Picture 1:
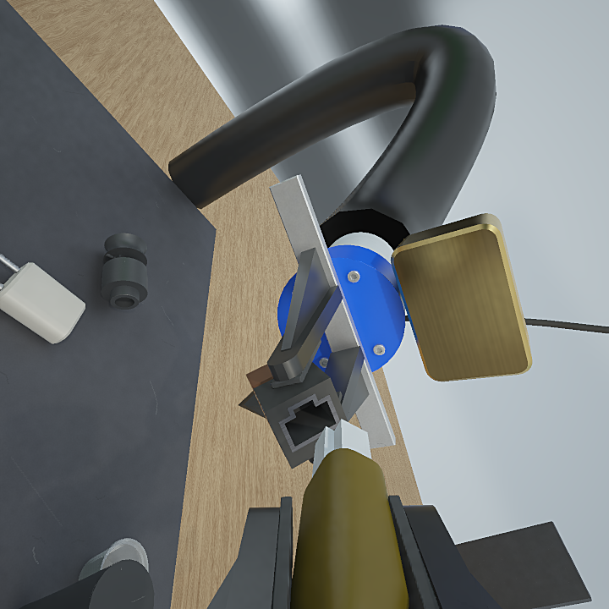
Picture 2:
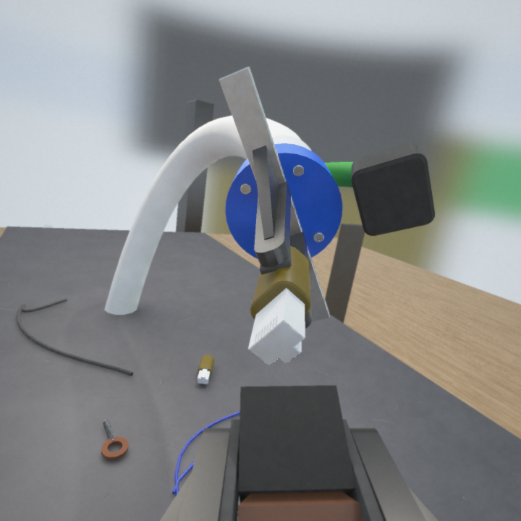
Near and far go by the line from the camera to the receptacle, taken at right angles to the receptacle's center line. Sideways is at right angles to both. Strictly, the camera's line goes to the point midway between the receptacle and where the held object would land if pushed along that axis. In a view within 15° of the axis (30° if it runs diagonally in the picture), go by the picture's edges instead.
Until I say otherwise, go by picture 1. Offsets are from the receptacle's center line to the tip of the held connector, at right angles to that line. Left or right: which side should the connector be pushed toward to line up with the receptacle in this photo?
left
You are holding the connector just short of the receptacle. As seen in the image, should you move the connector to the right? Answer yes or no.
No
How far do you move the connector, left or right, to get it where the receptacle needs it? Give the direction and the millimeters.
2.5 mm left
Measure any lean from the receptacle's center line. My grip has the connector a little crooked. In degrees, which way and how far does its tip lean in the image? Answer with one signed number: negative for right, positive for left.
-19°
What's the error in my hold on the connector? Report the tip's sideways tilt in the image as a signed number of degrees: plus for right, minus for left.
19°
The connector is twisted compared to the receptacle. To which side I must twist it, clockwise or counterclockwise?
Clockwise
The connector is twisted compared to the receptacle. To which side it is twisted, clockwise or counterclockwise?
Counterclockwise
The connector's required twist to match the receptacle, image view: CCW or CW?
CW
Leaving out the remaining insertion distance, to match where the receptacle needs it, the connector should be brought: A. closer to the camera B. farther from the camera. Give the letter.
A
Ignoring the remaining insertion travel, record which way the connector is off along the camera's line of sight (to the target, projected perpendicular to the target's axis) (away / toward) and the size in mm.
Away, 2.0 mm
